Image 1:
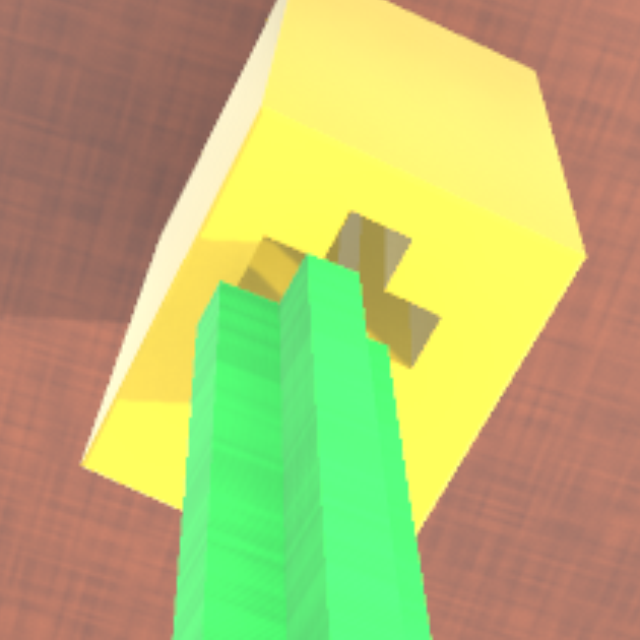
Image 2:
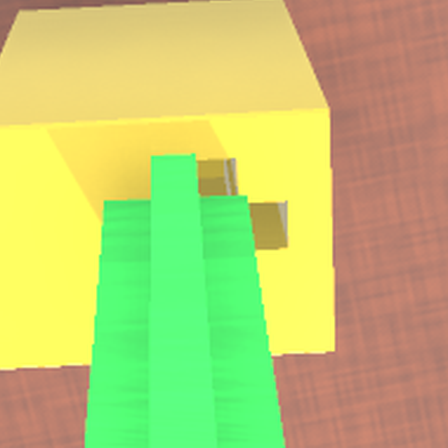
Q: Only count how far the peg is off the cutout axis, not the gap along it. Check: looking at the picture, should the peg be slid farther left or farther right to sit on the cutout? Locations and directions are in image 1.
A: Farther right

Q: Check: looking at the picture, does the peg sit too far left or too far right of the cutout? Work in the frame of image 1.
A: Too far left

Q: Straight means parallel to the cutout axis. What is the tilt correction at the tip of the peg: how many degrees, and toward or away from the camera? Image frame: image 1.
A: 3° away from the camera

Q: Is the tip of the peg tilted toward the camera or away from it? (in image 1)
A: toward

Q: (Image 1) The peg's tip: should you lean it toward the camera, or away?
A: away

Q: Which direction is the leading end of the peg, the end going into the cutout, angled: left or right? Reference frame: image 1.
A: left

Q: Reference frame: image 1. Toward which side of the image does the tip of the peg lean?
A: Left

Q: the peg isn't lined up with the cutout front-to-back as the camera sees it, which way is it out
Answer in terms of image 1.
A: back, away from the camera

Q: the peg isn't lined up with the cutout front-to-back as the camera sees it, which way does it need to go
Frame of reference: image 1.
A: forward, toward the camera

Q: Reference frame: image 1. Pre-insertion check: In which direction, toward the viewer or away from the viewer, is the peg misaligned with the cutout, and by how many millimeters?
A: Away from the viewer, 3.9 mm
